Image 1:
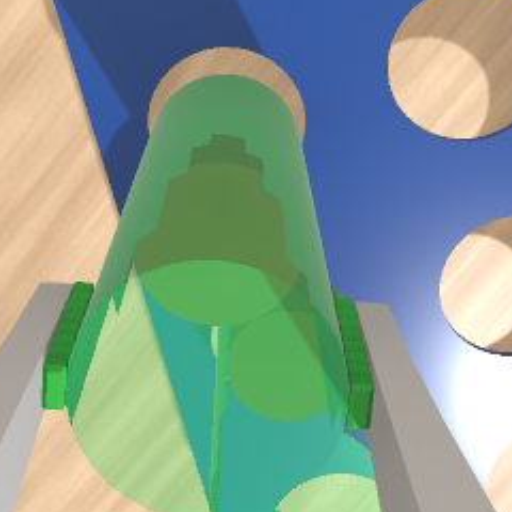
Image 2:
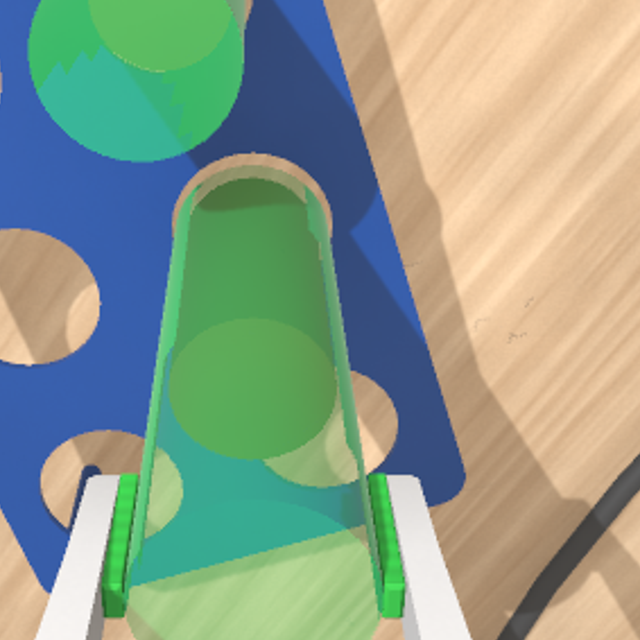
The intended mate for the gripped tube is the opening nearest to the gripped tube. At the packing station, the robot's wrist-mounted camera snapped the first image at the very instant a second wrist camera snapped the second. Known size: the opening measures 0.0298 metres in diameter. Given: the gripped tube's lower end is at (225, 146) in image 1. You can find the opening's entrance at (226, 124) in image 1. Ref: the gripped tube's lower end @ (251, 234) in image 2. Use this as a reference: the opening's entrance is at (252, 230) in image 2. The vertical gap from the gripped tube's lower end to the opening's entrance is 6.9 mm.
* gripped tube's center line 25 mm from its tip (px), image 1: (222, 187)
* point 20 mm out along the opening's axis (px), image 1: (224, 158)
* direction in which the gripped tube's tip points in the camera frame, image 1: [0.01, -0.20, 0.98]
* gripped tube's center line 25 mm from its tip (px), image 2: (252, 301)
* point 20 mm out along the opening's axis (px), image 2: (252, 275)
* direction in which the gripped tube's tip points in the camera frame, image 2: [0.00, -0.46, 0.89]
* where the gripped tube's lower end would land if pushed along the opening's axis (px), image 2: (251, 219)
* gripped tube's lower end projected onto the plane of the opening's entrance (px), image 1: (226, 135)

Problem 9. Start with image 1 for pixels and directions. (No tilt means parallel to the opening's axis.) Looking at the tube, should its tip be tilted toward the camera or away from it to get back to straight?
toward

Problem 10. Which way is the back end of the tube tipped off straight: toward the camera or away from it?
The back end is tipped toward the camera.

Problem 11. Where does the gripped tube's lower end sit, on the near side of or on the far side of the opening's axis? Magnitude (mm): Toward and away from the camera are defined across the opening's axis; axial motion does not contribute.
2 mm to the far side

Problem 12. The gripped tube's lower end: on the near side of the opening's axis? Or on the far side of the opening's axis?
far side
